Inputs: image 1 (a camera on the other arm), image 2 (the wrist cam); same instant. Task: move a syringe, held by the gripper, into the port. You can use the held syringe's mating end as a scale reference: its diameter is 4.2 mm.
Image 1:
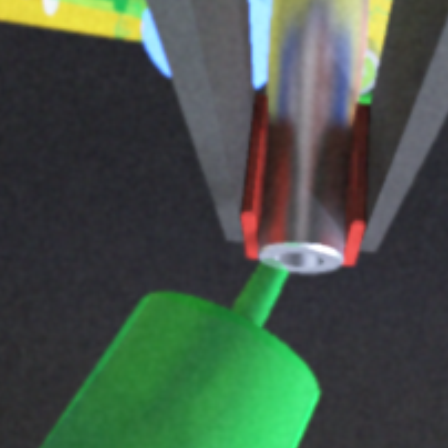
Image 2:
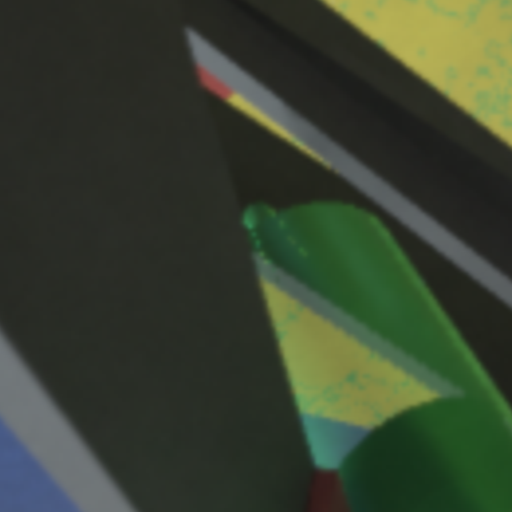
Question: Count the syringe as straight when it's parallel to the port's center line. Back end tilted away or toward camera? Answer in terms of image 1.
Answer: toward

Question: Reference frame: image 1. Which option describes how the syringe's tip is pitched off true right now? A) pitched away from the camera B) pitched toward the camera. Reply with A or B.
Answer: A

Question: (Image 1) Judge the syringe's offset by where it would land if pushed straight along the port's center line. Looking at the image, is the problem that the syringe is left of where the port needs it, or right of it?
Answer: It's left of it.

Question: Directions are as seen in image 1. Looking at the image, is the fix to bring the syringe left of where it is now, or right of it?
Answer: The fix is to bring it right.

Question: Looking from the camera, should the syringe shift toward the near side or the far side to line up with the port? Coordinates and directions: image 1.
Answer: Far side

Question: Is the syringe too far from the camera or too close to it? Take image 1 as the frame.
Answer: Too close to the camera, by 17.2 mm.

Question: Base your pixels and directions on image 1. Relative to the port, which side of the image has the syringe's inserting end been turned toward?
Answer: Right

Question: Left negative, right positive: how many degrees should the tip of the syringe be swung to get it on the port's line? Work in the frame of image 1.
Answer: -20°
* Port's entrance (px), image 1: [300, 260]
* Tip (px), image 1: [274, 266]
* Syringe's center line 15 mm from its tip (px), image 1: [217, 369]
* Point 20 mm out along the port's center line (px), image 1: [289, 394]
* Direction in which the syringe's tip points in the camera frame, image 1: [0.40, -0.71, 0.58]
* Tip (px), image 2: [258, 215]
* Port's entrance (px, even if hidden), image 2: [110, 99]
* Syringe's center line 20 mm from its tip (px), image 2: [331, 331]
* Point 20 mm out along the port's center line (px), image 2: [98, 240]
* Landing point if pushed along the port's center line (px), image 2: [258, 172]
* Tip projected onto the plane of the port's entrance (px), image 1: [279, 217]
